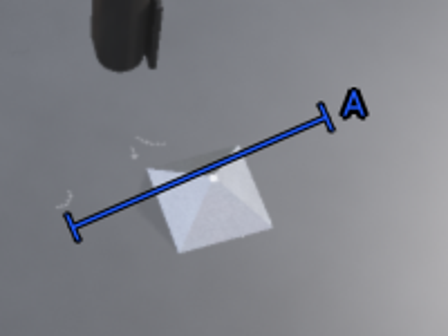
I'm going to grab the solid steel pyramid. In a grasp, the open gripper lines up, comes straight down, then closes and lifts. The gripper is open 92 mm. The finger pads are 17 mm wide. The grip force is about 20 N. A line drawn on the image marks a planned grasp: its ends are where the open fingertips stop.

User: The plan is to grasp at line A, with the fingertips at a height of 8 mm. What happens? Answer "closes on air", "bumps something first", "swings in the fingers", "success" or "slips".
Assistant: slips
